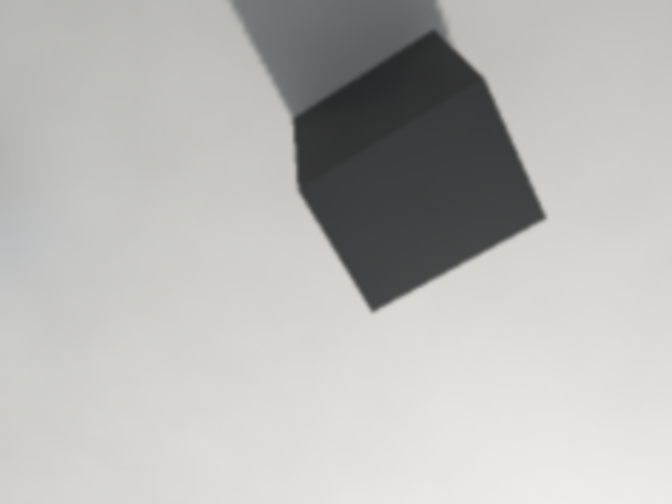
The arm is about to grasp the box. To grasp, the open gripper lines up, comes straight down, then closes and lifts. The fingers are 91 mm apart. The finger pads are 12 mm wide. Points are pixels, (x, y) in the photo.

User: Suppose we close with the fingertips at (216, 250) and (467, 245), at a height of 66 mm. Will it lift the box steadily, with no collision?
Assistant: No
